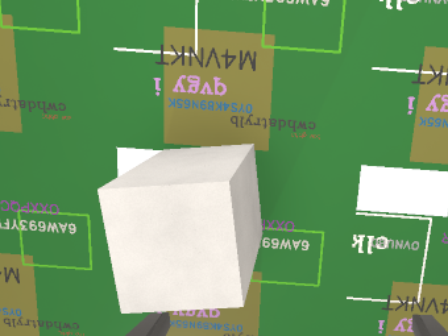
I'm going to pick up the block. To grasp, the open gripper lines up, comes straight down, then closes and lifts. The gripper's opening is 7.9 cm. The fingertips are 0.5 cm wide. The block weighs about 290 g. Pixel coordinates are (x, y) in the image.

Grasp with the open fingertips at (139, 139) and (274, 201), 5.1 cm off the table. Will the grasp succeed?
No.
